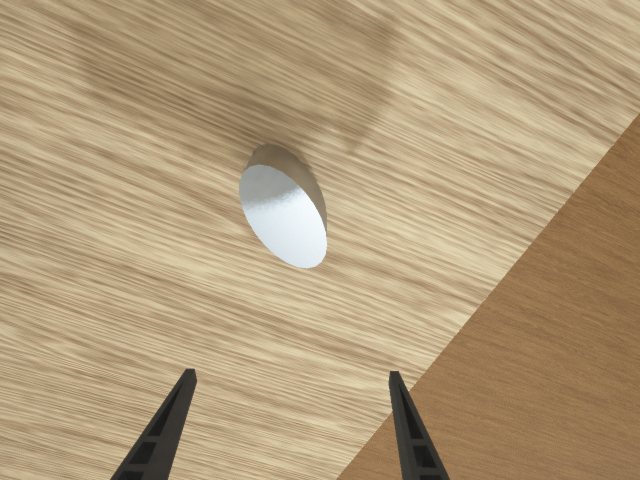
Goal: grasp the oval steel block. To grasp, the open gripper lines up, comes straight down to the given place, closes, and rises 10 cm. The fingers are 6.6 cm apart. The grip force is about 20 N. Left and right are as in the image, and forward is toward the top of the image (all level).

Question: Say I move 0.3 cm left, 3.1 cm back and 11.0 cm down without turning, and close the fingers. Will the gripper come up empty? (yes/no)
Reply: yes

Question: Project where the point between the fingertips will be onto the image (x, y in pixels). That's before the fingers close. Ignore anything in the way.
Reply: [301, 269]

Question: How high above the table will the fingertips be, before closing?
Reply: 2.5 cm

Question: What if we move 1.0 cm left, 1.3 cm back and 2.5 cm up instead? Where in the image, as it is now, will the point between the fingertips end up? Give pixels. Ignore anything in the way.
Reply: [256, 469]

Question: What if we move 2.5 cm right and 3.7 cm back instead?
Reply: [360, 442]
